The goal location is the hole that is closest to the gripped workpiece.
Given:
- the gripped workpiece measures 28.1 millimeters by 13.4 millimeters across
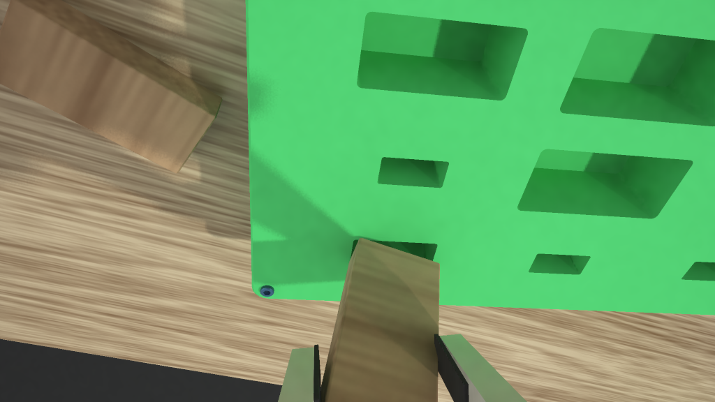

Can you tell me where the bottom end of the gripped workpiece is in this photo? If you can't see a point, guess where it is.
x=393, y=262
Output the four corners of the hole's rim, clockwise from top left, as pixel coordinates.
x=353, y=239, x=438, y=243, x=429, y=271, x=348, y=268
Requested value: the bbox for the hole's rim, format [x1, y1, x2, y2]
[348, 239, 438, 271]
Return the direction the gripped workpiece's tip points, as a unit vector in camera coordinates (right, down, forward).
[0.15, -0.61, 0.78]
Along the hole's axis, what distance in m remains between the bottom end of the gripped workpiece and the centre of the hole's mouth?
0.0030 m
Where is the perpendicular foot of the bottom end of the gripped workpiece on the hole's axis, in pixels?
x=393, y=262
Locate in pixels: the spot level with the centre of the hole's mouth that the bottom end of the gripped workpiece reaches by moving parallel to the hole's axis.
x=392, y=256
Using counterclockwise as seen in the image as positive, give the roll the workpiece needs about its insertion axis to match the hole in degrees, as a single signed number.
10
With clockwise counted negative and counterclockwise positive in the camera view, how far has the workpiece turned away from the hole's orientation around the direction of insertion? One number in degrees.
-10°
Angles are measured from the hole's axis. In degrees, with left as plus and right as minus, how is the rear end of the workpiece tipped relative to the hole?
+11°
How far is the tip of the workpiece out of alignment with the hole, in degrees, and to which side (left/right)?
11 degrees, right
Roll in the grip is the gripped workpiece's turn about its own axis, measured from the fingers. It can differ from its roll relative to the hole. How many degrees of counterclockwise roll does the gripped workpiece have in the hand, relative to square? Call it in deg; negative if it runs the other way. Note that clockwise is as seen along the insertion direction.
-17
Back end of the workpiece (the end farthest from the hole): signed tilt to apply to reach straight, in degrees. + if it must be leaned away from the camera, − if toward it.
3°
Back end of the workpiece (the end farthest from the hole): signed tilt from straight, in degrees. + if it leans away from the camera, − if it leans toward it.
-3°
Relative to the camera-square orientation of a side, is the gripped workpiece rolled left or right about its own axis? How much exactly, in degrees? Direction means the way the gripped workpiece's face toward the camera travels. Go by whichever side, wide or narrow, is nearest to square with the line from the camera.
Right, 14°
